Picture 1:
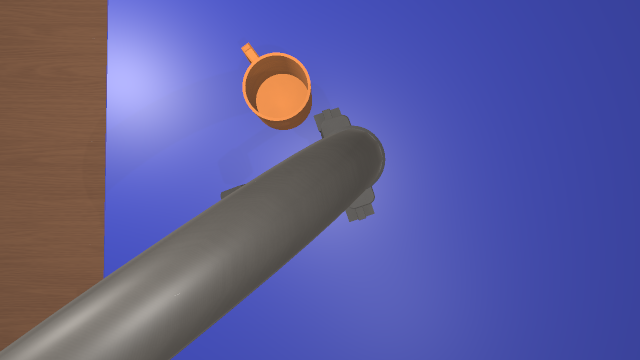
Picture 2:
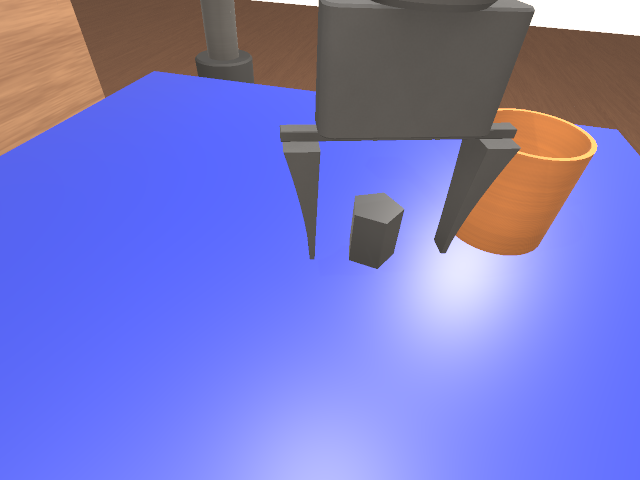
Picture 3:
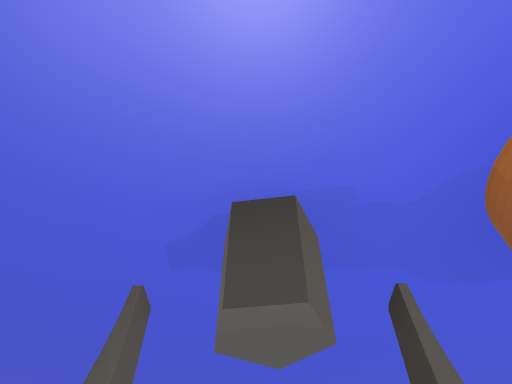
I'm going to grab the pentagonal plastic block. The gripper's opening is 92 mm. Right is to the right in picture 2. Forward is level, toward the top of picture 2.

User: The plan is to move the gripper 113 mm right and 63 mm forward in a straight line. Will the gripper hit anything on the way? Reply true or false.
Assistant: true
